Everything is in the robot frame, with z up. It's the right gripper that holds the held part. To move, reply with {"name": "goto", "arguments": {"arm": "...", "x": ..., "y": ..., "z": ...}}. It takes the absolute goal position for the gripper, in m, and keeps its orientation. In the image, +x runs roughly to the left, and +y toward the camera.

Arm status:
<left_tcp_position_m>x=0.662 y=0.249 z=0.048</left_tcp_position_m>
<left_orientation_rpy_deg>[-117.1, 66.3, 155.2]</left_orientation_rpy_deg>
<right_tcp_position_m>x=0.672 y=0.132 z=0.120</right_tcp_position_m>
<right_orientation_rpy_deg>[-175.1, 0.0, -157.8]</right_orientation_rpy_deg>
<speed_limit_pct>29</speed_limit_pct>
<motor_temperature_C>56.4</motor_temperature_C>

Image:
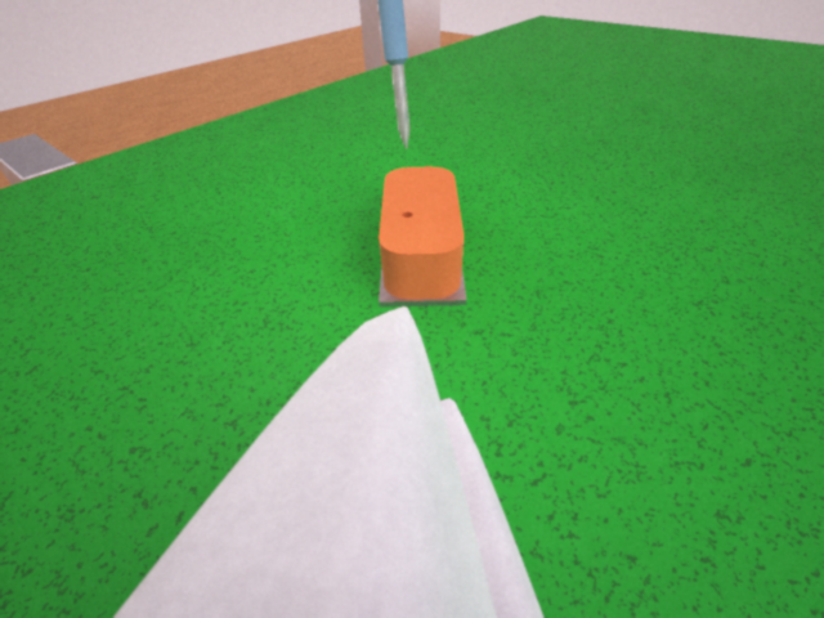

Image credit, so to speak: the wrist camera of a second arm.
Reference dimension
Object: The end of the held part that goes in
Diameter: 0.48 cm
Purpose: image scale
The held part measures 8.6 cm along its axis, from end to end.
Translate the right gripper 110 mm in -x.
{"name": "goto", "arguments": {"arm": "right", "x": 0.562, "y": 0.132, "z": 0.120}}
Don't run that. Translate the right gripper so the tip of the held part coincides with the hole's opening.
{"name": "goto", "arguments": {"arm": "right", "x": 0.673, "y": 0.132, "z": 0.089}}
